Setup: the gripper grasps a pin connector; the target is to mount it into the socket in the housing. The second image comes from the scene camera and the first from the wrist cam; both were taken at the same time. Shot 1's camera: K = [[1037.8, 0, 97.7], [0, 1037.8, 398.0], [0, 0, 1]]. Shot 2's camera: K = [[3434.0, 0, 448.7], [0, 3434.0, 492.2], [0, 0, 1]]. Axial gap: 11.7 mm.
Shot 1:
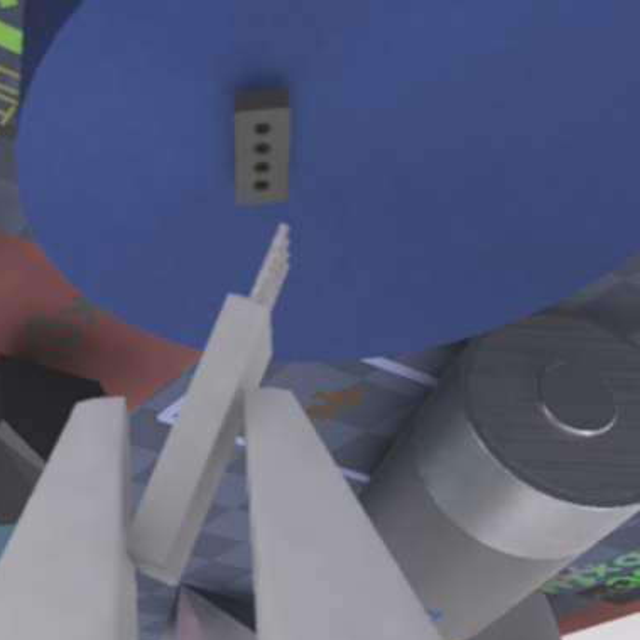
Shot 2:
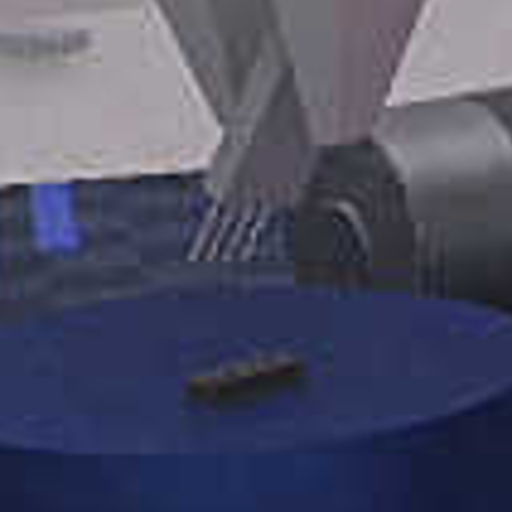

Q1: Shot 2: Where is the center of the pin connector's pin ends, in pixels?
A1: (218, 261)
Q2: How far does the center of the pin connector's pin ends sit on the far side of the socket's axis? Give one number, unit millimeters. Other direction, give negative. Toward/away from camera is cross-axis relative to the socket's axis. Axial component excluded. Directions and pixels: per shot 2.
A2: -0.2
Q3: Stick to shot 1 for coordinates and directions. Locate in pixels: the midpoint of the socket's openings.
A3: (261, 159)
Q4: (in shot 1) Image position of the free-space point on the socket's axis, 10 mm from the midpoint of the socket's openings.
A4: (270, 242)
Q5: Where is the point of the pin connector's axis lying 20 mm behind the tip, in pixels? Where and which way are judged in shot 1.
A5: (198, 452)
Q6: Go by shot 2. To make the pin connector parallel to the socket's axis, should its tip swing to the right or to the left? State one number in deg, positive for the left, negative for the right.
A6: -26
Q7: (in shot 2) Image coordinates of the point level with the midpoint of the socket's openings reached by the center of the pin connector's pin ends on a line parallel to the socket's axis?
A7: (226, 370)
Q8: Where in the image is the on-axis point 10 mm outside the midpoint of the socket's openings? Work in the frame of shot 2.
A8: (236, 275)
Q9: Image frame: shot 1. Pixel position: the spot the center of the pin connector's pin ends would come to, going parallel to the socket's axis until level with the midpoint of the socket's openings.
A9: (273, 147)
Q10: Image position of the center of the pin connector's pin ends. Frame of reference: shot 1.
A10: (284, 246)
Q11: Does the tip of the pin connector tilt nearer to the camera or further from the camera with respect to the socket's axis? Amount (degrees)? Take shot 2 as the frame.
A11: 11° further
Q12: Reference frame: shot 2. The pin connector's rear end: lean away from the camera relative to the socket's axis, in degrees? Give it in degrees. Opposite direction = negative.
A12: -11
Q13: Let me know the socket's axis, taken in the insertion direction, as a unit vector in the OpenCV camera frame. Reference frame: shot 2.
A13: [0.05, 0.95, 0.29]
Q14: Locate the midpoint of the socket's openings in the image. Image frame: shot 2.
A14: (243, 368)
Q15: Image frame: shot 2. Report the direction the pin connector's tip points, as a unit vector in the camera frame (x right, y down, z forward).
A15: [-0.41, 0.82, 0.40]
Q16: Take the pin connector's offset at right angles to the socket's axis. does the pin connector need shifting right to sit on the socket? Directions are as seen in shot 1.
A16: no
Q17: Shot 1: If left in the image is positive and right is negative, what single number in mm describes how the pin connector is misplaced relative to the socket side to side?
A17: -1.2 mm
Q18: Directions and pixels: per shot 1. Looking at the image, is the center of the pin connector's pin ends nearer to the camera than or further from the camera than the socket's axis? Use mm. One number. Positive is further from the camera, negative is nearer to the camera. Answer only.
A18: -1.3
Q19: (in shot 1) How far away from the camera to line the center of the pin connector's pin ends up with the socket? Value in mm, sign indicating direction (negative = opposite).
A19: 1.3
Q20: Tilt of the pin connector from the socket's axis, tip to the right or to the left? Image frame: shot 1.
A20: Right
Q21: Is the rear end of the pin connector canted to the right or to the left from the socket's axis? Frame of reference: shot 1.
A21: Left
